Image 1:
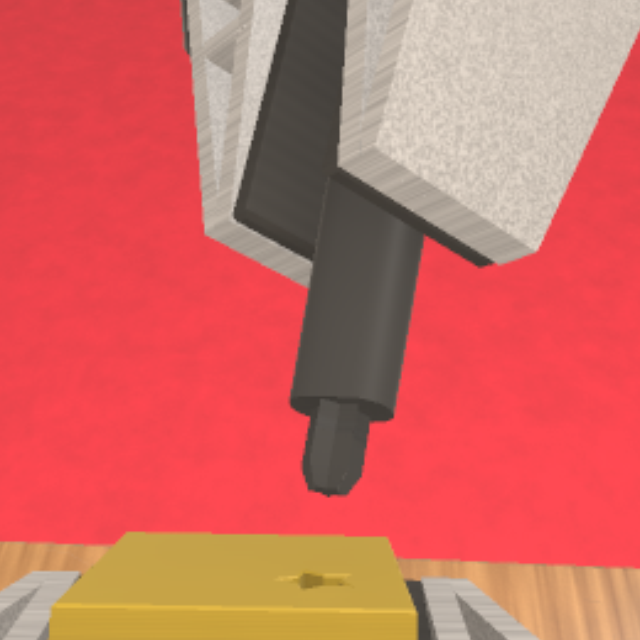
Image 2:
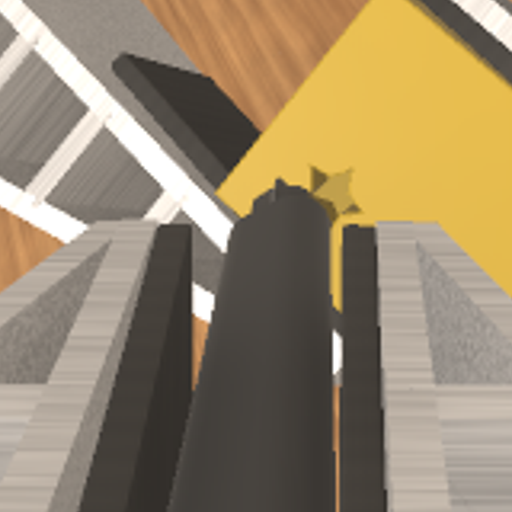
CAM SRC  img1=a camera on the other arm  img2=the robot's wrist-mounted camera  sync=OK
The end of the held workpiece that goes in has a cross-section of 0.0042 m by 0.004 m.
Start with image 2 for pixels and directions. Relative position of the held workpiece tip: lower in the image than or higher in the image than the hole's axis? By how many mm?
Higher, 1.1 mm

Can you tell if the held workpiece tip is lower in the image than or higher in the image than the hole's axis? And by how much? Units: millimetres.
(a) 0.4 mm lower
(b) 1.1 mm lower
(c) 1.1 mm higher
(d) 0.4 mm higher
c

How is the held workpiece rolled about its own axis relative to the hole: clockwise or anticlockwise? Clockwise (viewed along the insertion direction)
Clockwise

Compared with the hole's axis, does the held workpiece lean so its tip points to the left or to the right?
Left

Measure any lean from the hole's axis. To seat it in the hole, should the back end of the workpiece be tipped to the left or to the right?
left

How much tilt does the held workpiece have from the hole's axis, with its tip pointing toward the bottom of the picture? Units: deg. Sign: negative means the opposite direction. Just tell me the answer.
-21

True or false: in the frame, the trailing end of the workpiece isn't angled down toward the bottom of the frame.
False

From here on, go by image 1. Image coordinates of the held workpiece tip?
(326, 491)

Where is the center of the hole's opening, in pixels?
(316, 579)

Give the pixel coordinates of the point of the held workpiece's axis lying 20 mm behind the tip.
(370, 234)

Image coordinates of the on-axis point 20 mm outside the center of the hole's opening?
(323, 288)

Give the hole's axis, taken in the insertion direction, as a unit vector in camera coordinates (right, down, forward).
[-0.02, 0.99, -0.13]

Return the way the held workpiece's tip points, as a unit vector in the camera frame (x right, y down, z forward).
[-0.17, 0.86, -0.49]

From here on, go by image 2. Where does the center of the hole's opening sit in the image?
(329, 197)

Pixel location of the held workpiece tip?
(283, 193)

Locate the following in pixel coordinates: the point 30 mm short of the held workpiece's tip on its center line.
(254, 484)

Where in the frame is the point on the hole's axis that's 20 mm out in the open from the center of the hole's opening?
(263, 243)

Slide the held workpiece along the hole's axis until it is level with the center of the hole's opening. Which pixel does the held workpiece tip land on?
(302, 182)

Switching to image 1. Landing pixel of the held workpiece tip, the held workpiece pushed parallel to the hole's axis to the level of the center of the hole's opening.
(324, 588)

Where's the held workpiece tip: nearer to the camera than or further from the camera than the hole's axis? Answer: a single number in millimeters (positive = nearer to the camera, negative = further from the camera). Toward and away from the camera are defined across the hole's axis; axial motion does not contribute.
2.4

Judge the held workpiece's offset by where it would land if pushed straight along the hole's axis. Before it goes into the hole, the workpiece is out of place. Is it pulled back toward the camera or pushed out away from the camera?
Pulled back

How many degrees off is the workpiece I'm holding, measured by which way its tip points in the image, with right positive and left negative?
-9°
